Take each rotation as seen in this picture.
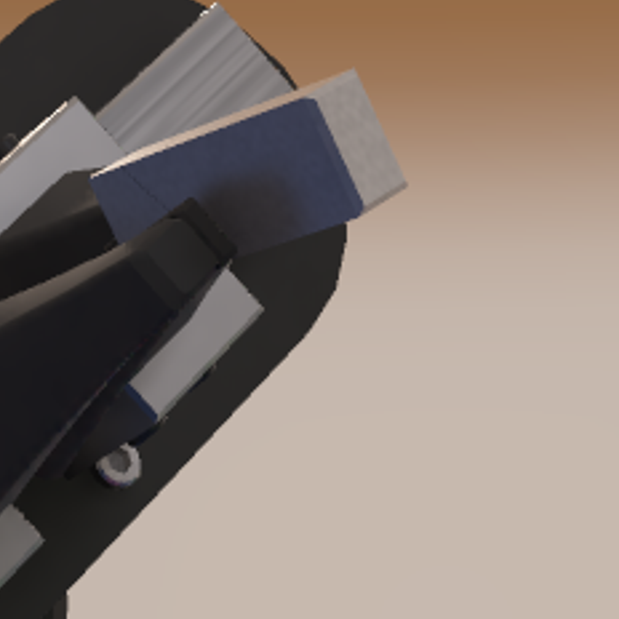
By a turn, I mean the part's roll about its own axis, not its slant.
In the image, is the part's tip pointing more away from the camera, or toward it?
Toward
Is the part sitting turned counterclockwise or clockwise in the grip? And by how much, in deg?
Clockwise, 12 degrees
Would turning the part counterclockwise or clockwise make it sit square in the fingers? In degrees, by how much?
Counterclockwise, 12 degrees
